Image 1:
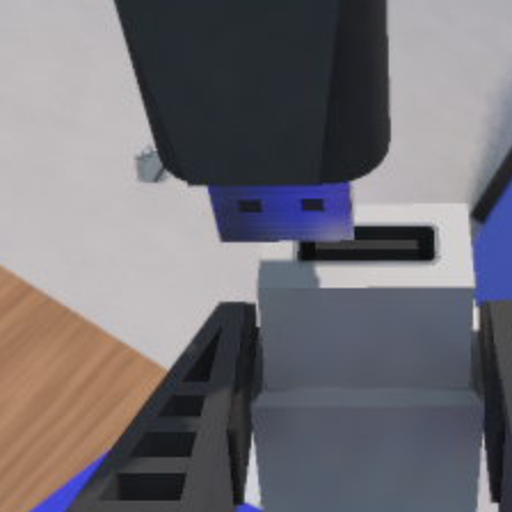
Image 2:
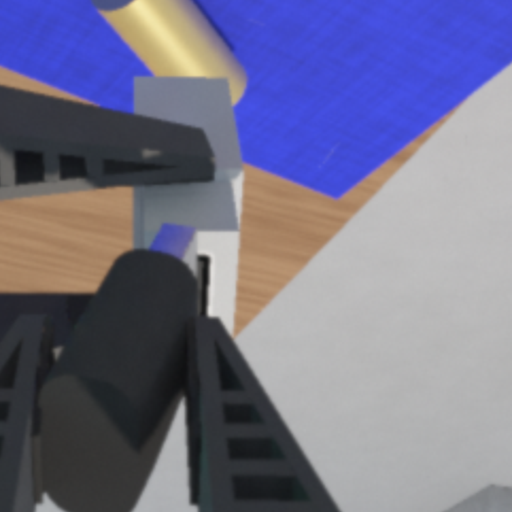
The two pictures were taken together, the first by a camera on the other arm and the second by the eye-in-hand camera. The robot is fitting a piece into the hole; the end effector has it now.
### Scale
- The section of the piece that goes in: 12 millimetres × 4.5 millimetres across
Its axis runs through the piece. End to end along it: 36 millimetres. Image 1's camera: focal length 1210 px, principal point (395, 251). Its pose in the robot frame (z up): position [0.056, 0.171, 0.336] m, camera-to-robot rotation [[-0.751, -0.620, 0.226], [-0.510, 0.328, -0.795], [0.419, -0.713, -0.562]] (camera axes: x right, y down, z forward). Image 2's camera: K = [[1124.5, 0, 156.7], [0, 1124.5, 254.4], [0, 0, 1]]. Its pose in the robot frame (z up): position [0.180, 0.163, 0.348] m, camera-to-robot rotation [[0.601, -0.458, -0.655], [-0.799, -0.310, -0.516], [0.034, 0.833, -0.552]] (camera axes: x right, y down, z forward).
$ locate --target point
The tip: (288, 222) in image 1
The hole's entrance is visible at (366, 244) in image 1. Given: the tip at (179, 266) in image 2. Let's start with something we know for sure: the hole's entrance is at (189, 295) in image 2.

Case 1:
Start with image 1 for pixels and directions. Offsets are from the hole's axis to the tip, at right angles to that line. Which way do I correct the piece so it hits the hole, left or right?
right
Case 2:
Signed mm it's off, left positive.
7.1 mm
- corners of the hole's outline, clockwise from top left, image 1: (299, 226), (433, 226), (435, 262), (296, 262)
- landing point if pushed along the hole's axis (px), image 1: (290, 256)
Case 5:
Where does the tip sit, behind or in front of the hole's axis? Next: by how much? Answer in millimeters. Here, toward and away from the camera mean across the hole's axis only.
in front, 1.3 mm
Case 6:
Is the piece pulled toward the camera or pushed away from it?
pulled
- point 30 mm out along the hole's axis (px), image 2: (199, 450)
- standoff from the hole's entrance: 4.0 mm
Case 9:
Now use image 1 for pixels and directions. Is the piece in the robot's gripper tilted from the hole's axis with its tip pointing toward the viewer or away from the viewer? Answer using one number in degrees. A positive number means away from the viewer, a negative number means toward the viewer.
+16
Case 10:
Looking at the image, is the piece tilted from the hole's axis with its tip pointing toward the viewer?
no
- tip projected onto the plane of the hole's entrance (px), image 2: (178, 249)
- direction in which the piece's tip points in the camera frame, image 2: [0.26, -0.49, 0.83]
